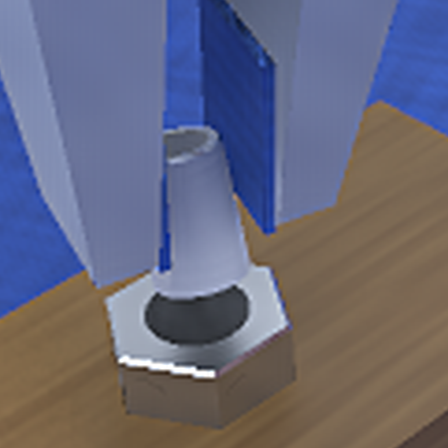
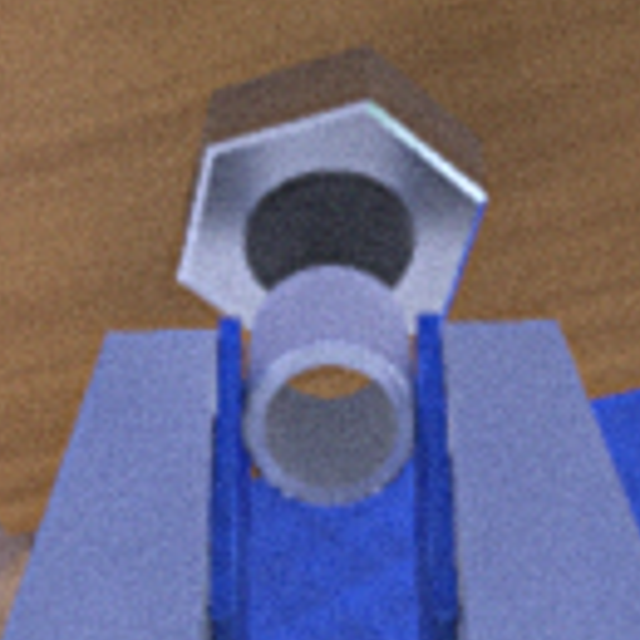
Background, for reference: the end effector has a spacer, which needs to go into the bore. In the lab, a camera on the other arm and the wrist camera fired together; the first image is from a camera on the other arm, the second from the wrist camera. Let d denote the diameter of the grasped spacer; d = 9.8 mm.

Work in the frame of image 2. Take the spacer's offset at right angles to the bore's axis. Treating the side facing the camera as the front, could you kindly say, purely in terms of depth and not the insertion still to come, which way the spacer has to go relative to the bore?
Toward the front

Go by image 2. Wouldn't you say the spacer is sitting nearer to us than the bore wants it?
No

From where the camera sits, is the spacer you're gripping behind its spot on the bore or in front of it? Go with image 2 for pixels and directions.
Behind

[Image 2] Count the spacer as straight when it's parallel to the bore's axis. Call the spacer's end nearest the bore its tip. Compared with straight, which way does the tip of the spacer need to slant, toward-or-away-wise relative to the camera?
Toward the camera

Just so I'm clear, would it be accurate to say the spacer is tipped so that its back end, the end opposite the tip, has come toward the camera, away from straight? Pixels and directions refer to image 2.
Yes

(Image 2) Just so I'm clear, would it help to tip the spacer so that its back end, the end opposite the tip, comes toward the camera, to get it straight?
No
